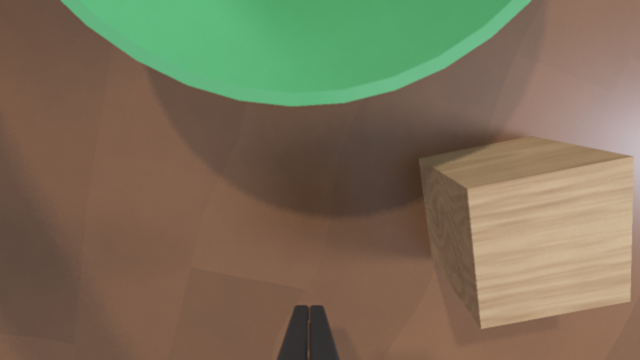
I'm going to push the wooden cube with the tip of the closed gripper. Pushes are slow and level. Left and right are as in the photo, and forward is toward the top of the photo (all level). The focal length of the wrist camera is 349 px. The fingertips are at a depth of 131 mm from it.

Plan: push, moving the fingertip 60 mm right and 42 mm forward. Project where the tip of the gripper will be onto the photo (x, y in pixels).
(479, 205)

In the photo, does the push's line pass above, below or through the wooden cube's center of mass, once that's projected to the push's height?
Above it

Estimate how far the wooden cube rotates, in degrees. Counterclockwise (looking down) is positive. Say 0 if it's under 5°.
-18
